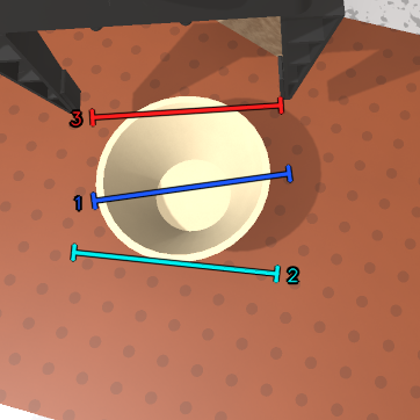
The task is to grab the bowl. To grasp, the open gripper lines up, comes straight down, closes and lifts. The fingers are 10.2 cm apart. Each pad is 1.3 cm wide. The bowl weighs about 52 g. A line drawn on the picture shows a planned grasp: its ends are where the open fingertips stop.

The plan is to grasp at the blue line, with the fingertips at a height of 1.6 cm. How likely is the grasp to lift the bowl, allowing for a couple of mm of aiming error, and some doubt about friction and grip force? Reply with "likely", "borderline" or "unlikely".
likely
